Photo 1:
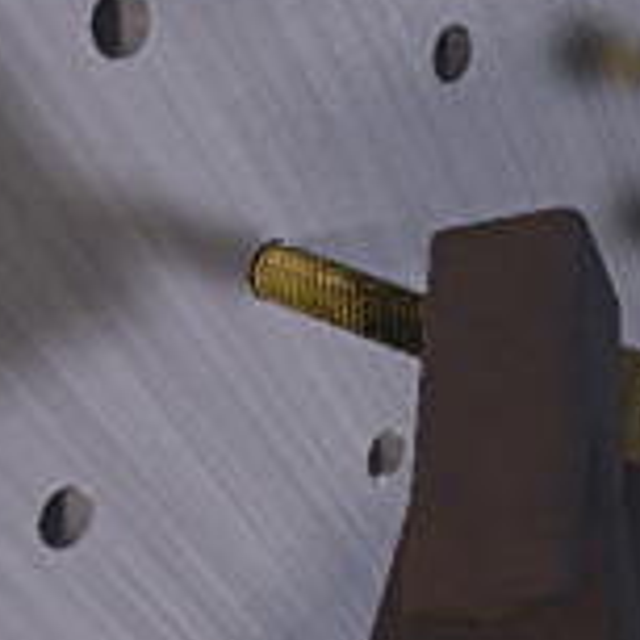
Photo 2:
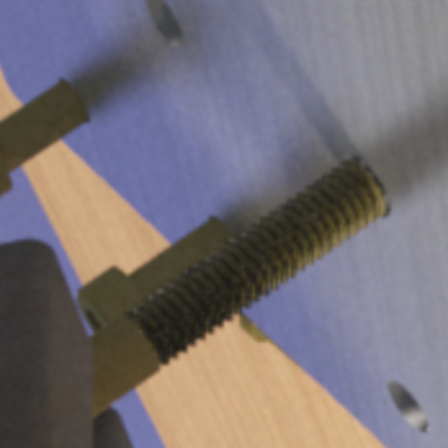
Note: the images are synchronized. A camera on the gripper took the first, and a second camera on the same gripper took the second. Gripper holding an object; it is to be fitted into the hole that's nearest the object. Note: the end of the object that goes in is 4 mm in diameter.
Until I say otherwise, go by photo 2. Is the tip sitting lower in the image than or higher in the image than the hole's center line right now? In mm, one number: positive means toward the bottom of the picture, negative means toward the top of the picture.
0

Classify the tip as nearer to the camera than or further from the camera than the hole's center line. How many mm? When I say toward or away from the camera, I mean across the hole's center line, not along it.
0 mm

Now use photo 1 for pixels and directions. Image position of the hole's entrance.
[272, 270]

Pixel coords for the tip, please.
[274, 271]

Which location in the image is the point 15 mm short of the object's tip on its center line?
[449, 336]

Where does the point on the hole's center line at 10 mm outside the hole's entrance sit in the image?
[386, 311]

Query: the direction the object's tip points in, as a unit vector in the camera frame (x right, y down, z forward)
[-0.81, -0.33, 0.49]

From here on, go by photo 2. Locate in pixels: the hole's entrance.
[367, 186]

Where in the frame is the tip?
[365, 186]

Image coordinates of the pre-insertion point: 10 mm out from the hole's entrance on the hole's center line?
[227, 282]

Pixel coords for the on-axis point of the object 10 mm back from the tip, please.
[225, 283]

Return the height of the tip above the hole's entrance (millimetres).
0

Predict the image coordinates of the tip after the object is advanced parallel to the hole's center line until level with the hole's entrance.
[367, 185]

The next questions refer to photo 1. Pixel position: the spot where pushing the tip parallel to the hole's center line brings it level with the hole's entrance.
[273, 270]
